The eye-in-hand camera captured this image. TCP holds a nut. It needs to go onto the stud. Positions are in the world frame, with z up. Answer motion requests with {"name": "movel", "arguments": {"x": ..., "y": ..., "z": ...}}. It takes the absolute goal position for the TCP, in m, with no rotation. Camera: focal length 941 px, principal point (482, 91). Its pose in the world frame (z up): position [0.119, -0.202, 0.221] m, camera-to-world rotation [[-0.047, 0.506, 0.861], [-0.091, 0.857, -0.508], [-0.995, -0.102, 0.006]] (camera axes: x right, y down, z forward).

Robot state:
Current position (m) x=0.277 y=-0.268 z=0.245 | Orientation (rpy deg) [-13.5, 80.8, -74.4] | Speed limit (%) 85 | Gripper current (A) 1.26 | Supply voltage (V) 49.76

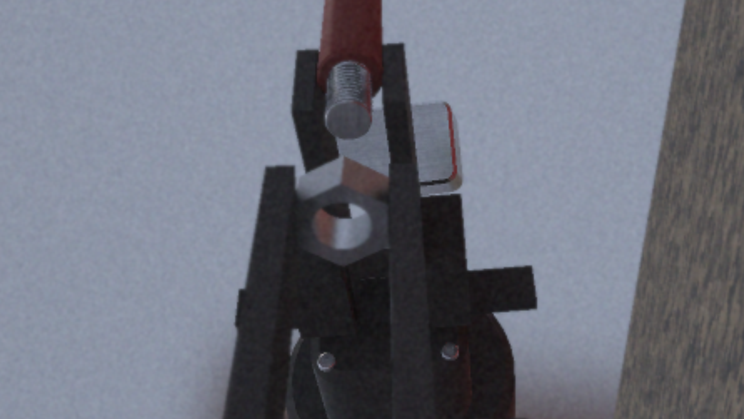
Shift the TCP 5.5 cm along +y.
{"name": "movel", "arguments": {"x": 0.277, "y": -0.213, "z": 0.245}}
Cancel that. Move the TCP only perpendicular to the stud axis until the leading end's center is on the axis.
{"name": "movel", "arguments": {"x": 0.277, "y": -0.268, "z": 0.245}}
